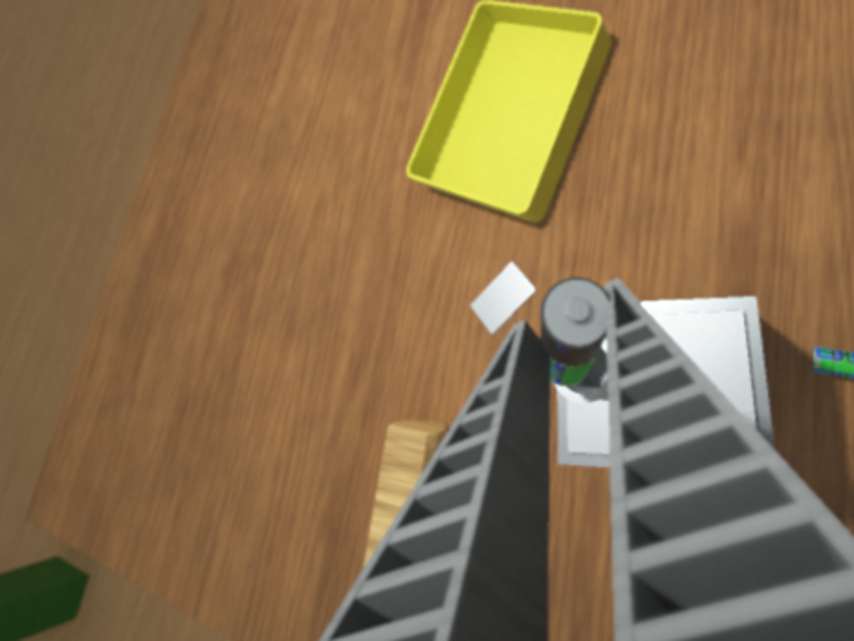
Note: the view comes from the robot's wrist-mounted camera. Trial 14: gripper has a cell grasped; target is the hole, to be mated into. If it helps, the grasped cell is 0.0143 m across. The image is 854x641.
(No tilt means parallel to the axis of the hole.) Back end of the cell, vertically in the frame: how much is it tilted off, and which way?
10°, up
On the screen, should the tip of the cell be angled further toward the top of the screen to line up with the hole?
Yes
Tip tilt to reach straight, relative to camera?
25° toward the camera.
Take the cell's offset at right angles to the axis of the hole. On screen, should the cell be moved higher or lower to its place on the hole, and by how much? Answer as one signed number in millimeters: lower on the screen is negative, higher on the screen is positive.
-1.9 mm
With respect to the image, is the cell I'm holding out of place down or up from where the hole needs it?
up
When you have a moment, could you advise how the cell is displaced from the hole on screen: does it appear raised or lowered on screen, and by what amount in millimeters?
Raised, 1.9 mm
